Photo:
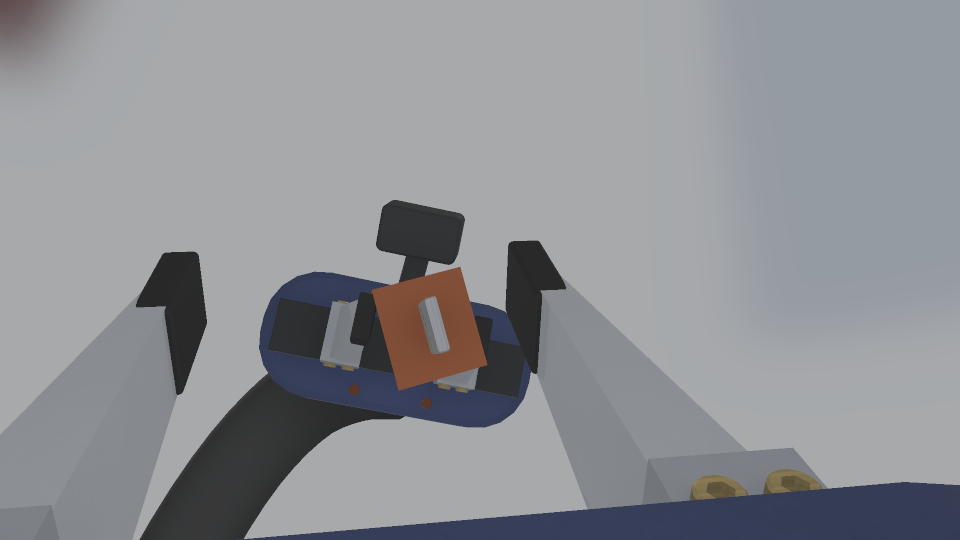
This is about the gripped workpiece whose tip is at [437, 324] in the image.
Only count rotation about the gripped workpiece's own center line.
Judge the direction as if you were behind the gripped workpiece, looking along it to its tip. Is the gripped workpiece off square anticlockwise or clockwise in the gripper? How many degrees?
Clockwise, 27°
